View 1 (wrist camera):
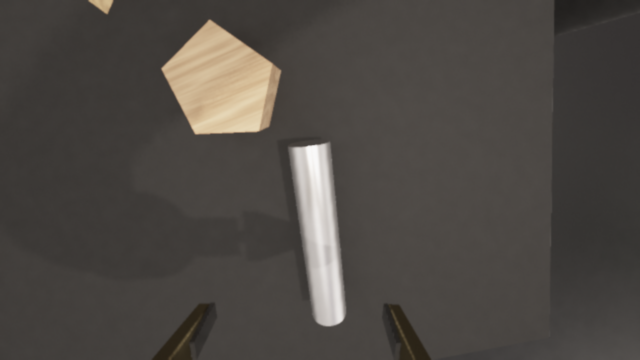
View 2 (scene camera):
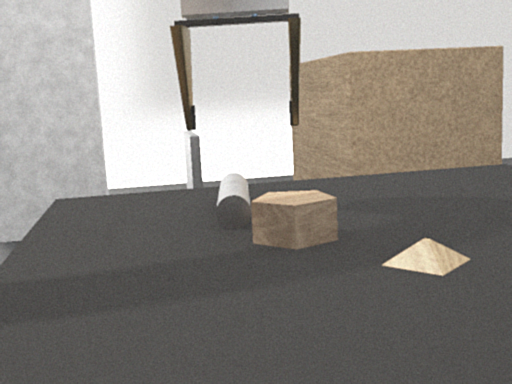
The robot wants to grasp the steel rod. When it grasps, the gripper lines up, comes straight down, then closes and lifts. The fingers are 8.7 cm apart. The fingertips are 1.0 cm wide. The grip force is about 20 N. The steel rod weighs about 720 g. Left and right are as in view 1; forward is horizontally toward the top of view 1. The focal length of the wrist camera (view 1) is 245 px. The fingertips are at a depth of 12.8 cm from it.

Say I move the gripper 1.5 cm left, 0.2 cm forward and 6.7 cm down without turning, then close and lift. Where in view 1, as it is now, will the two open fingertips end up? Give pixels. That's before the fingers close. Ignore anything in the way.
(231, 238) and (342, 239)

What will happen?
It's held firmly, and lifts cleanly.
